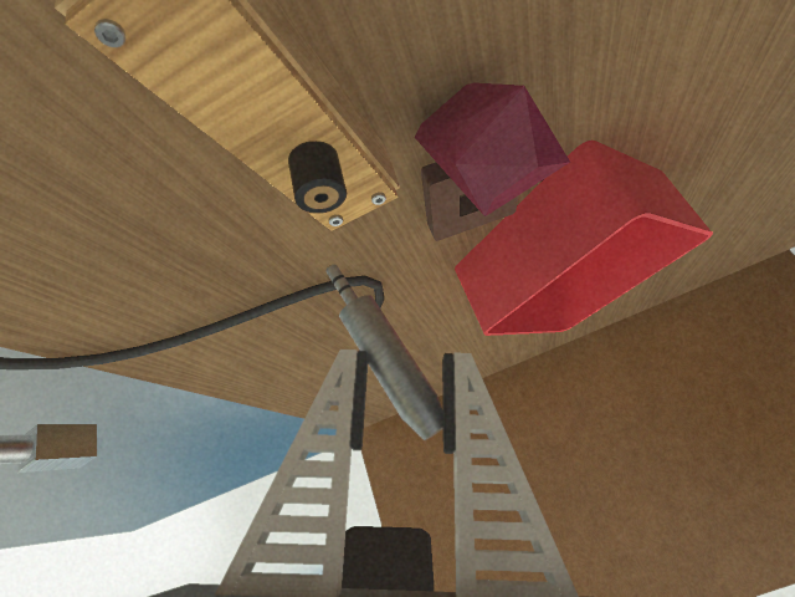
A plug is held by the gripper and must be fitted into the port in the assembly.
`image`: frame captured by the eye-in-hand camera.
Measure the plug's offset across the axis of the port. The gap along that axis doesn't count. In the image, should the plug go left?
No
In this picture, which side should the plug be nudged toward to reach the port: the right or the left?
It should be nudged toward the right.
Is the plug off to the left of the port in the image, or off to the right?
It's off to the left.
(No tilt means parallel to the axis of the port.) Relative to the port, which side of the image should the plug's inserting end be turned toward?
Right
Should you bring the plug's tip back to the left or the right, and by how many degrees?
The right, 18°
